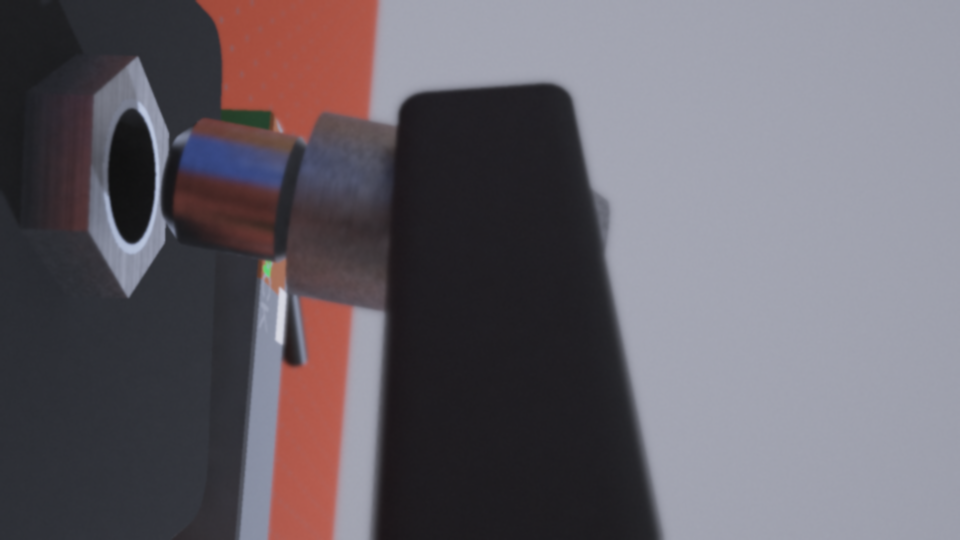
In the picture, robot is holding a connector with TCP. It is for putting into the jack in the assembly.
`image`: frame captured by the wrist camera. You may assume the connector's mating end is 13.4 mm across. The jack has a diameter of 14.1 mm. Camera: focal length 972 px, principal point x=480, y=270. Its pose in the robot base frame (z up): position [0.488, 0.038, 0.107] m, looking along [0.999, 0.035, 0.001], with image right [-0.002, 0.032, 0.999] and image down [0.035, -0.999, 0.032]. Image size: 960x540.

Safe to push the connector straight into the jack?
No. Swing the connector's rear end 9 degrees toward the top of the picture, pivoting on its tip. Then push it straight in.
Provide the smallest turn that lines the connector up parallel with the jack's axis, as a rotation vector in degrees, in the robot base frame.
[-9, -2, 0]
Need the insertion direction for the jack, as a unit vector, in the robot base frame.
[0.00, 0.00, -1.00]
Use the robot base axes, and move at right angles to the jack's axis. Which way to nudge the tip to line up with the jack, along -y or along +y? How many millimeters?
0.0 mm
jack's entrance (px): x=133, y=176
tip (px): x=176, y=178
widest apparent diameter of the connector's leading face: 90 px
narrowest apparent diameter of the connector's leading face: 26 px
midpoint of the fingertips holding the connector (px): x=492, y=215
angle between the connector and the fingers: 83 degrees
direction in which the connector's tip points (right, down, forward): [-0.98, -0.19, -0.03]
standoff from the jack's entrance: 4.4 mm
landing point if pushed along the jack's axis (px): x=133, y=176
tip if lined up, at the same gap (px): x=175, y=178
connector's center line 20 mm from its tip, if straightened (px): x=368, y=184
